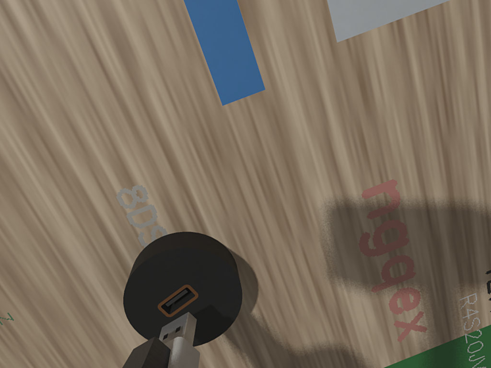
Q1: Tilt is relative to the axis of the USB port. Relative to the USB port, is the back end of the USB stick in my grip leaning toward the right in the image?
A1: No
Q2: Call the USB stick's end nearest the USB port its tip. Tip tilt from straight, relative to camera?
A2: 7° toward the camera.
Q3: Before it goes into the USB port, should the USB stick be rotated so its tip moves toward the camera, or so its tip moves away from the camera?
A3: It should be rotated so its tip moves away from the camera.
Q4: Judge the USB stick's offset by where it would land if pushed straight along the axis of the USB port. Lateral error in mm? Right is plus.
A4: 1.1 mm
